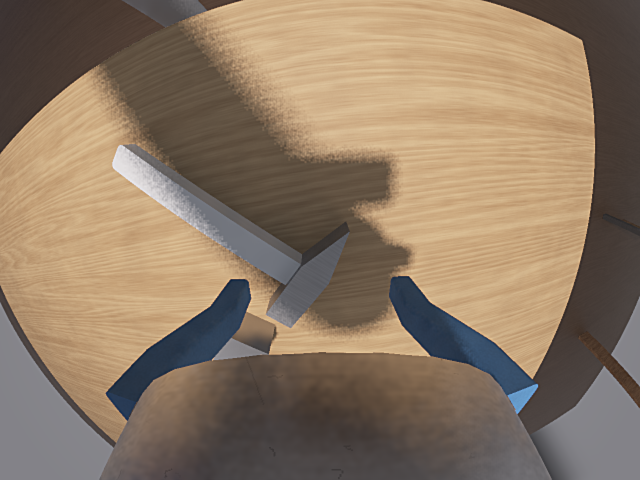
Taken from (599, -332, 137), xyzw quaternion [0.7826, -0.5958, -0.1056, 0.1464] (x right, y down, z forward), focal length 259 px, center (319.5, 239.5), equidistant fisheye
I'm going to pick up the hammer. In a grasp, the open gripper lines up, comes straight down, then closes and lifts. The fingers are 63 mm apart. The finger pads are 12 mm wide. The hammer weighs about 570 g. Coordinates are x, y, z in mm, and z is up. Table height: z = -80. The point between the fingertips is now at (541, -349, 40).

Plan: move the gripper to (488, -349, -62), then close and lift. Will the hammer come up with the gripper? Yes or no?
Yes
